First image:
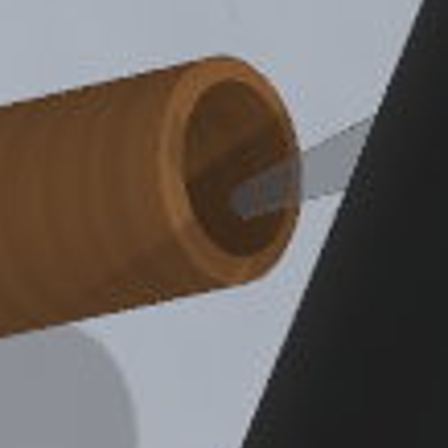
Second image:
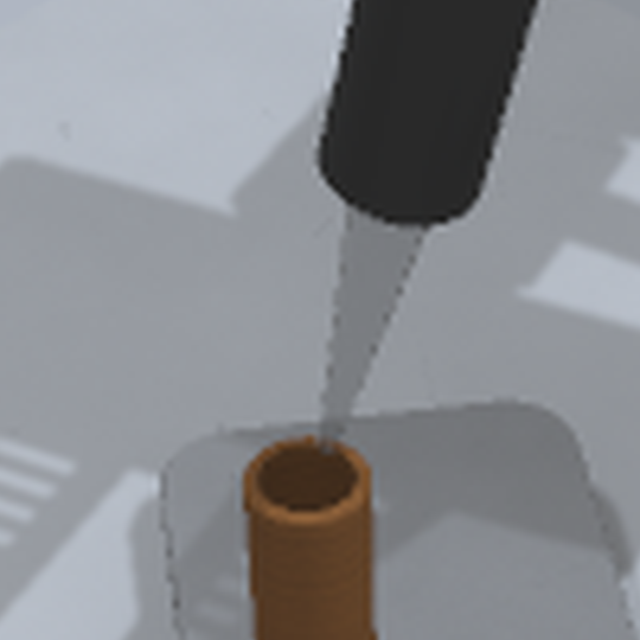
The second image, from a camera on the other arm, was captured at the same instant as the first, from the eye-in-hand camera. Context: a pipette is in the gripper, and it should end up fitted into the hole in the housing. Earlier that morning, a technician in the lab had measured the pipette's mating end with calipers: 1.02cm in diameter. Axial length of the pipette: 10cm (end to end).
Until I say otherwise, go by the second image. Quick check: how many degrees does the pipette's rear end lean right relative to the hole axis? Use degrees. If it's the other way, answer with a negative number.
12

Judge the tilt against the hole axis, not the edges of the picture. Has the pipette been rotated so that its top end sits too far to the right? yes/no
yes

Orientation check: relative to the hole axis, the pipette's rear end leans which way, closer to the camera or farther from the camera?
closer

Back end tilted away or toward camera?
toward

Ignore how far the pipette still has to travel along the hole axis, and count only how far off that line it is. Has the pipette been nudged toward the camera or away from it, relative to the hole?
Away from it

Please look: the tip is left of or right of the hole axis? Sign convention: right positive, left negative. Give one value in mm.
2
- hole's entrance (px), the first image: (238, 167)
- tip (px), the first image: (242, 202)
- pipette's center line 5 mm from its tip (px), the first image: (302, 178)
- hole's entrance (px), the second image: (307, 477)
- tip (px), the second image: (326, 447)
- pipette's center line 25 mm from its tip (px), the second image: (365, 301)
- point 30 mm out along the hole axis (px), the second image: (297, 284)
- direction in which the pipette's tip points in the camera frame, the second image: [-0.28, 0.67, 0.69]
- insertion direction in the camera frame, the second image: [-0.07, 0.73, 0.68]
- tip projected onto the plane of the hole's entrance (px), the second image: (327, 459)
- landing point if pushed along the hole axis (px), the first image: (215, 208)

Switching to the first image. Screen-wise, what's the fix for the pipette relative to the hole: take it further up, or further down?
Take it further up on the screen.

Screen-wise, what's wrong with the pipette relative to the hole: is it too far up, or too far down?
It's too far down on the screen.
